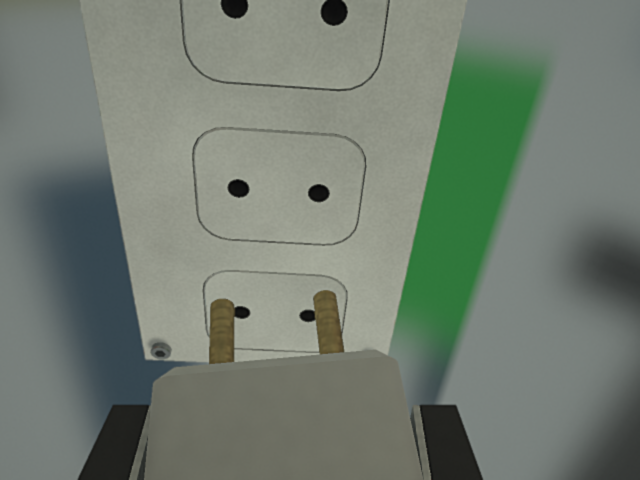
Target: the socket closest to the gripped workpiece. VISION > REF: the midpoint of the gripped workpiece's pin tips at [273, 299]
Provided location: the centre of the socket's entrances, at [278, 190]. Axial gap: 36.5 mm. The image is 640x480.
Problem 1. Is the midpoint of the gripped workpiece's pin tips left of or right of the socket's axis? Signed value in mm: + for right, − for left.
1.1
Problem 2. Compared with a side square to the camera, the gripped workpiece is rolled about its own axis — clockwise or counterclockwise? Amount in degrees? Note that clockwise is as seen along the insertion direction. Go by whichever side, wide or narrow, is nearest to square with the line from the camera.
1 degree counterclockwise
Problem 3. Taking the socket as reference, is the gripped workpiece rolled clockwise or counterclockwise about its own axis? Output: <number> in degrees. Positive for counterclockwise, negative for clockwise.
4
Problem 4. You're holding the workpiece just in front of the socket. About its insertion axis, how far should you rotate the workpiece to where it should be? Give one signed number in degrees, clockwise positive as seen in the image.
+4°
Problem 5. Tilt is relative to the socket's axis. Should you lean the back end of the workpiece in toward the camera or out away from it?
toward
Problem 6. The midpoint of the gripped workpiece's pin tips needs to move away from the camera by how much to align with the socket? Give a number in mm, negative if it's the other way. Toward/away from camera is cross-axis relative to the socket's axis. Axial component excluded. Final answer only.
0.3
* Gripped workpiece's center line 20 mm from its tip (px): [280, 400]
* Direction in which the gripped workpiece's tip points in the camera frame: [-0.10, -0.76, 0.64]
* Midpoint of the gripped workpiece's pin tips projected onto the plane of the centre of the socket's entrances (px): [283, 190]
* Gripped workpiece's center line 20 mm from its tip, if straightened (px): [265, 388]
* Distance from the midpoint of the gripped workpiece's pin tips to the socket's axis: 1.1 mm
